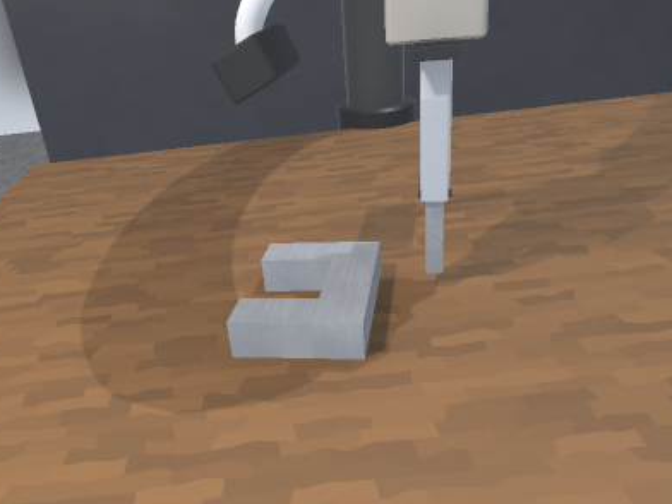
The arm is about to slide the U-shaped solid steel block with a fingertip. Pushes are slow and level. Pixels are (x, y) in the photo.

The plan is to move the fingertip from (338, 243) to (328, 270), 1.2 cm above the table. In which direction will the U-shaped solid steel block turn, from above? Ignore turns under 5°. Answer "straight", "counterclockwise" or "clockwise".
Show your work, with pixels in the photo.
In the photo, it goes mostly down.
The center of mass is at (322, 294).
The push's line passes through the center of mass.
Pushing down, through the center of mass, slides it with almost no turn.
Answer: straight
